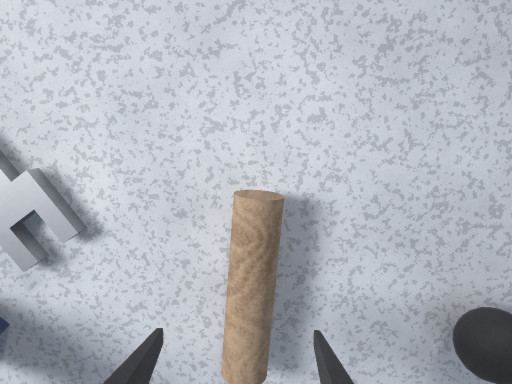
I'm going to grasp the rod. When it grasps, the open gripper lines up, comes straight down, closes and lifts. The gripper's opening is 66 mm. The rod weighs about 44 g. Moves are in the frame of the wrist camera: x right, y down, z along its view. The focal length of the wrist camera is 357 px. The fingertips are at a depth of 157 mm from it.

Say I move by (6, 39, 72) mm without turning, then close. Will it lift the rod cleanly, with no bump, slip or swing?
Yes.

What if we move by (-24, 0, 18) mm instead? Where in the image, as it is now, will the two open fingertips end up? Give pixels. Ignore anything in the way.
(123, 320) and (258, 322)

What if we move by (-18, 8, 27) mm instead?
(142, 328) and (270, 330)

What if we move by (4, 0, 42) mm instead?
(189, 304) and (308, 306)

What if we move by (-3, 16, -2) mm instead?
(155, 373) and (307, 376)
